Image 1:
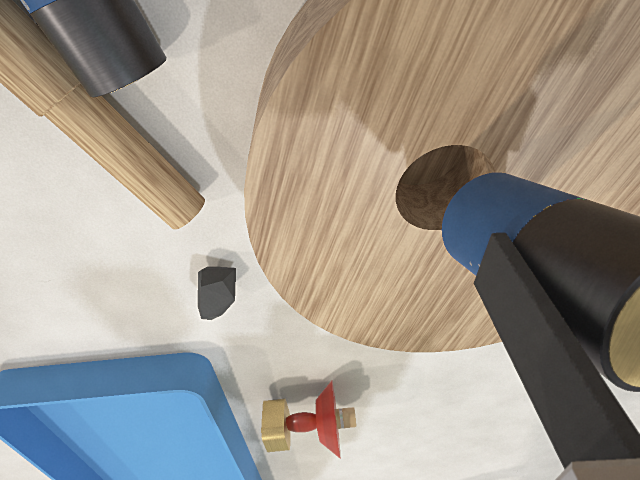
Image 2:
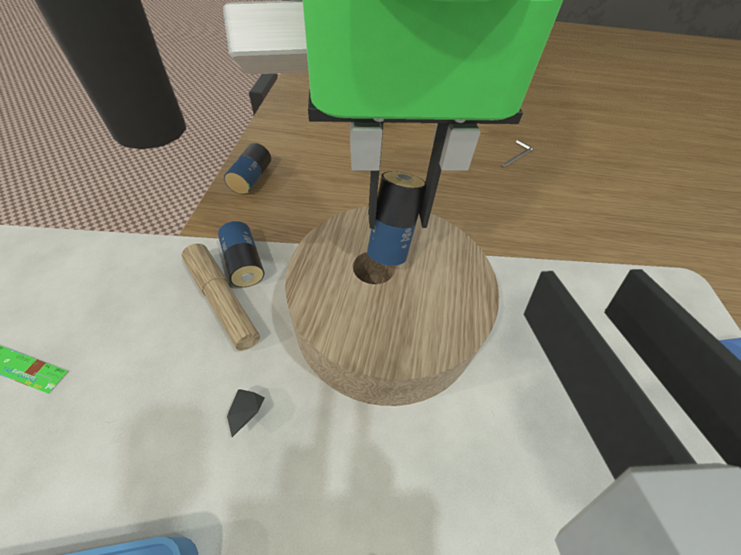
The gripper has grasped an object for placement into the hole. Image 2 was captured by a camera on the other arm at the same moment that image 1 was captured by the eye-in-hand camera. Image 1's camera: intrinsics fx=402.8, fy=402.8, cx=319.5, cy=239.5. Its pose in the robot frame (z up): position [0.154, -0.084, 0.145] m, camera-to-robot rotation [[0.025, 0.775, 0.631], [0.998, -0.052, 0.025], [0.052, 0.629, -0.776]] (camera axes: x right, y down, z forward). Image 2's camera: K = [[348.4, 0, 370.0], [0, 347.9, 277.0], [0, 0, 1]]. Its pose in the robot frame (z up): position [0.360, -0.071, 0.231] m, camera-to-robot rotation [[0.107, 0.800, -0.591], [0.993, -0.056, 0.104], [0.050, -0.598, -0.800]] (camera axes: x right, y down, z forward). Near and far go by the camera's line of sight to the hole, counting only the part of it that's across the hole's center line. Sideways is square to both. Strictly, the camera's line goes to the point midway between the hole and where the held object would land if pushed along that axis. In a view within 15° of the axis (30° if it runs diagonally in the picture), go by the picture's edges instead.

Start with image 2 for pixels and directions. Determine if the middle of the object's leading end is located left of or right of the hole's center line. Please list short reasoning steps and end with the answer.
Tip at [386, 254], hole at [373, 267]
Gap along the axis ≈ 13.6 mm
Pushed straight in, it lands at [385, 267]
Its miss has a component of 11.0 px right
Scale that way ≈ 1.49 px/mm
Offset = 11.0 / 1.49 = 7.4 mm
So: right

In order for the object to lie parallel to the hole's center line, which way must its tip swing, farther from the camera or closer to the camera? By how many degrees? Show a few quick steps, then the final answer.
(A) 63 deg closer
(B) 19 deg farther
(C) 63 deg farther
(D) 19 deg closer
If it were straight, the object would be seen about 41° from end-on
It's seen about 60° from end-on
Its tail end leans 60 - 41 = 19° farther from the camera, so its tip points closer to the camera
So: B
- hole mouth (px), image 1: [445, 190]
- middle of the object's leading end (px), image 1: [486, 221]
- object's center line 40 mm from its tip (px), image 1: [620, 292]
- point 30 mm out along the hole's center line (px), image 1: [483, 260]
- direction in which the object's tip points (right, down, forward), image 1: [-0.20, -0.35, 0.92]
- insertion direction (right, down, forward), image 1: [-0.05, -0.63, 0.78]
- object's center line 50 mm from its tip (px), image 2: [404, 179]
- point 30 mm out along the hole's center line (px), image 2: [376, 236]
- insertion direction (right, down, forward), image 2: [-0.05, 0.60, 0.80]
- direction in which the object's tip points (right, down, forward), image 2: [-0.17, 0.81, 0.56]
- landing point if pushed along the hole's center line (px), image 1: [469, 193]
